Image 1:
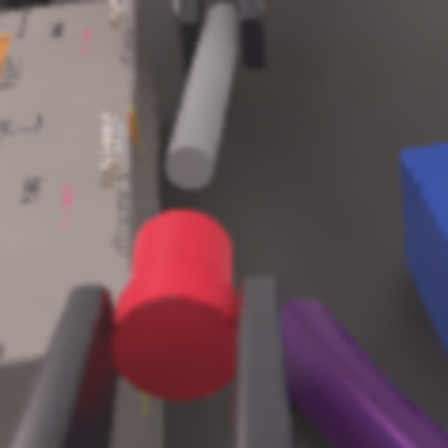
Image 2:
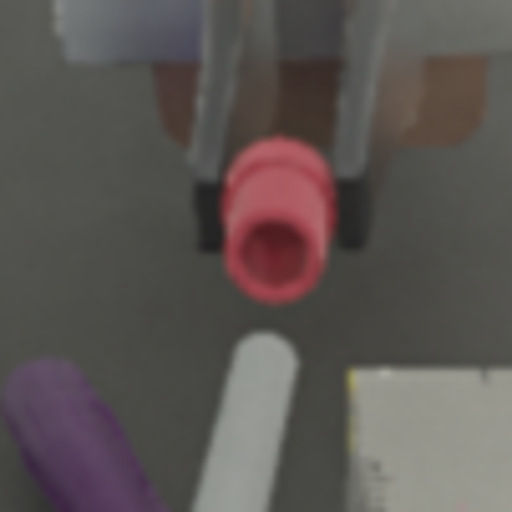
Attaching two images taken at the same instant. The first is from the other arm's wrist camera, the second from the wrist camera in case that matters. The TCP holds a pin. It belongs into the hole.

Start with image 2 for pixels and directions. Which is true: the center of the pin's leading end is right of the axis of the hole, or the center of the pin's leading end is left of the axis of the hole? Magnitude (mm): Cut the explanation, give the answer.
right, 0.4 mm
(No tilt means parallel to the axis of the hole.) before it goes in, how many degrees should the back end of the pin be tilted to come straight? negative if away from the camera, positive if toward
+3°
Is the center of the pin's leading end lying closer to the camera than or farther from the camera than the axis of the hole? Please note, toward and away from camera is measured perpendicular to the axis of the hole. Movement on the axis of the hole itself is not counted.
farther
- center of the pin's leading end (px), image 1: (189, 168)
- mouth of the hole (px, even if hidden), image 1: (183, 251)
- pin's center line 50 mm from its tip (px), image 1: (214, 61)
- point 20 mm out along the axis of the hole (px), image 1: (187, 184)
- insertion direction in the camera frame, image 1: [0.09, 0.60, -0.80]
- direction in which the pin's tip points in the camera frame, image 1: [0.02, 0.56, -0.83]
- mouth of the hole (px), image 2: (274, 256)
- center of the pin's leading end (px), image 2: (265, 361)
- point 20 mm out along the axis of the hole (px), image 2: (267, 316)
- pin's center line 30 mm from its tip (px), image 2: (235, 491)
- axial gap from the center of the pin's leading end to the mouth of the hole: 29.3 mm
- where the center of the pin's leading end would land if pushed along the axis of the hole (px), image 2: (275, 270)
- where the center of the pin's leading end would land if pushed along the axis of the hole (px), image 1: (184, 262)
